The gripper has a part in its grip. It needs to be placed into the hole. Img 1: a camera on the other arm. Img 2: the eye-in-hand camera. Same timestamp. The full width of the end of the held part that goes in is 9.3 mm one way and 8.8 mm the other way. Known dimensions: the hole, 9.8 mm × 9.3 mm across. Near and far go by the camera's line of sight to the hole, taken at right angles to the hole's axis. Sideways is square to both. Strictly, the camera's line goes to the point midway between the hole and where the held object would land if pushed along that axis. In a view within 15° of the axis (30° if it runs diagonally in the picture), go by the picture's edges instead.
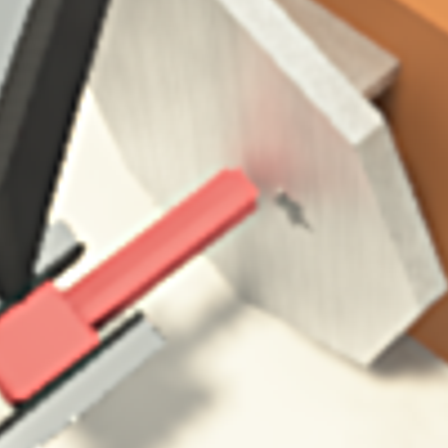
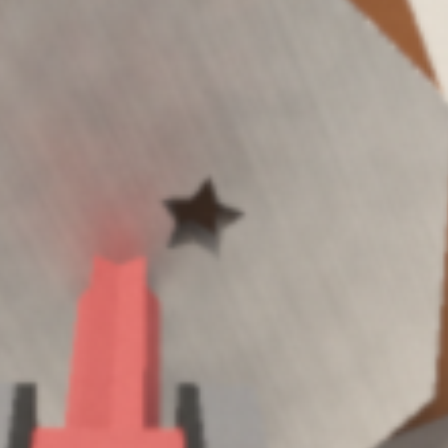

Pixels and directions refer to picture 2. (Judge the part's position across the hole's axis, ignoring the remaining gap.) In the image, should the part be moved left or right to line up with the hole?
Right
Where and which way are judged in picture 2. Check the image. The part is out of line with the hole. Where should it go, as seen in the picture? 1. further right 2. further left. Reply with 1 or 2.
1
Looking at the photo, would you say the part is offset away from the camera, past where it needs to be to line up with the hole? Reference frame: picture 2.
Yes
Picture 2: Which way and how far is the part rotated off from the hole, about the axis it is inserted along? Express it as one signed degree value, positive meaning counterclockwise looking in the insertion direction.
-26°
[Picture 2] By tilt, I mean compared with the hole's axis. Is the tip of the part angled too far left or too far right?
Too far right
